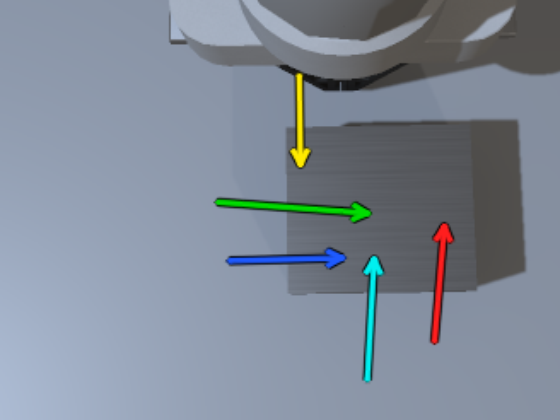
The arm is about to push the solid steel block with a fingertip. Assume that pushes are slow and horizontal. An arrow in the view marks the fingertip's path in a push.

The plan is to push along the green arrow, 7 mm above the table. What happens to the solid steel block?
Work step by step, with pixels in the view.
The push goes from (218, 202) to (367, 213).
In the view, it goes mostly right.
The center of mass is at (377, 212). Projected to the push's height, it's at (376, 216).
The push's line passes through the center of mass.
Pushing right, through the center of mass, slides it with almost no turn.
Answer: It slides along with almost no turn.
